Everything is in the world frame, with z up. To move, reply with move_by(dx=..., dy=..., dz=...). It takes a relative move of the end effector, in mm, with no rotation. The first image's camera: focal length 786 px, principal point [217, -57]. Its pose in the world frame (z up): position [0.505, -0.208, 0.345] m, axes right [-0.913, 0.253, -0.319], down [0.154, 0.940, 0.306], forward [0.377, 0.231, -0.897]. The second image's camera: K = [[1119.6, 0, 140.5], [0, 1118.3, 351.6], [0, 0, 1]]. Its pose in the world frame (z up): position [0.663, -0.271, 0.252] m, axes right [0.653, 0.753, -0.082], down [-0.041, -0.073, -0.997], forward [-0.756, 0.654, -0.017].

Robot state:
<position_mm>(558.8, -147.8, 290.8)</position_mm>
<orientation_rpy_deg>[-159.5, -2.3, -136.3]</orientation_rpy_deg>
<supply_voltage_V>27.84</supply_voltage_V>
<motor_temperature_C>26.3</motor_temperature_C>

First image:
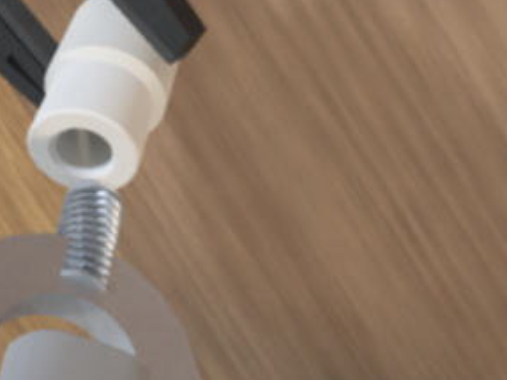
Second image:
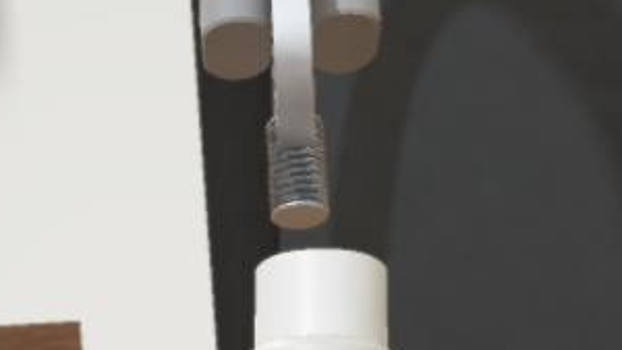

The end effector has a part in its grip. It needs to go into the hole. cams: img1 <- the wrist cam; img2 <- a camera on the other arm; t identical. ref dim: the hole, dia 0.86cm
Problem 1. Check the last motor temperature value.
26.3 C
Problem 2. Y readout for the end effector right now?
-147.8
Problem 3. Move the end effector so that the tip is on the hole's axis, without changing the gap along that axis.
move_by(dx=4.2, dy=-0.7, dz=0.7)
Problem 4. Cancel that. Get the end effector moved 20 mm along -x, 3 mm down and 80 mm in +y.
move_by(dx=-20.0, dy=80.0, dz=-3.0)
